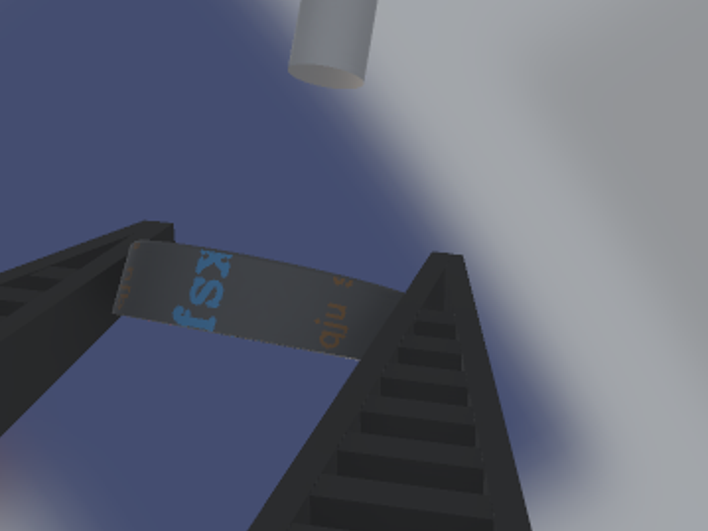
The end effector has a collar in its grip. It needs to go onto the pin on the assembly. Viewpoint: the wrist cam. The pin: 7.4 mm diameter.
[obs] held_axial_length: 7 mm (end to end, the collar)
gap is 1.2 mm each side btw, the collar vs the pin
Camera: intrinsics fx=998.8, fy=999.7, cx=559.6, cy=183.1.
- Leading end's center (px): (280, 273)
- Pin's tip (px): (326, 77)
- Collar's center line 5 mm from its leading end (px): (268, 323)
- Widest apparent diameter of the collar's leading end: 293 px
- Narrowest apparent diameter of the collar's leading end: 21 px
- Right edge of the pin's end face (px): (363, 84)
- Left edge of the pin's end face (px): (287, 69)
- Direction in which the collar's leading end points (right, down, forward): [0.18, -0.96, 0.21]
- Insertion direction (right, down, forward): [0.12, -0.97, 0.21]
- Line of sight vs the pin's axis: 73.9 degrees
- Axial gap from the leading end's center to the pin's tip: 19.1 mm
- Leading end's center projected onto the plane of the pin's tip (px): (313, 87)

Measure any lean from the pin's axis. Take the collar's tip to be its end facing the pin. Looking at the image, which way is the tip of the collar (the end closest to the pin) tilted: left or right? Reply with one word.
right

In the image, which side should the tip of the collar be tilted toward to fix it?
Left

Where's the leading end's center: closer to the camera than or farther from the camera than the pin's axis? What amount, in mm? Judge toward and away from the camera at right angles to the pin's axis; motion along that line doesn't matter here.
4.8 mm farther

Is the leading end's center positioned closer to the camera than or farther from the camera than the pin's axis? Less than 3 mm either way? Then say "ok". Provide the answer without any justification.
Farther
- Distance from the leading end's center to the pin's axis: 4.9 mm
